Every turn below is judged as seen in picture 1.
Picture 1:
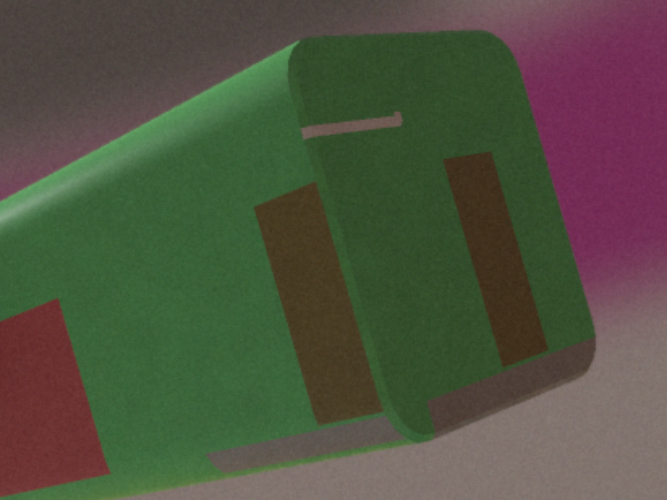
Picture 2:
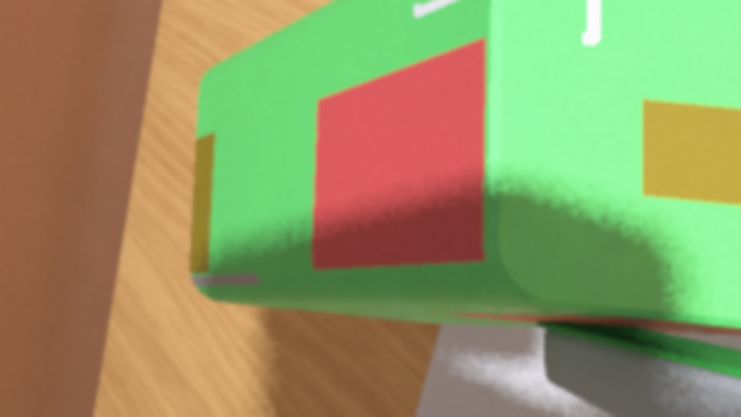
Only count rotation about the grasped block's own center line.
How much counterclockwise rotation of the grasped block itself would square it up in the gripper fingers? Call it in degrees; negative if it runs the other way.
-6.0
